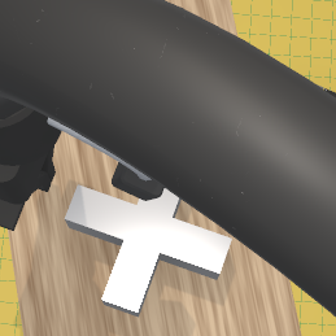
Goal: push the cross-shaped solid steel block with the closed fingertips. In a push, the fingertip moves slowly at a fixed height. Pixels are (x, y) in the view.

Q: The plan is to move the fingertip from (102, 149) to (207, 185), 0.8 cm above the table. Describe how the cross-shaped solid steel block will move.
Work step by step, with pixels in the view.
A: In the view, it goes mostly right.
The center of mass is at (148, 233).
The push's line passes above the center of mass.
Pushing right, above the center of mass, turns it clockwise.
Answer: It slides, and turns clockwise by about 35° (seen from above).
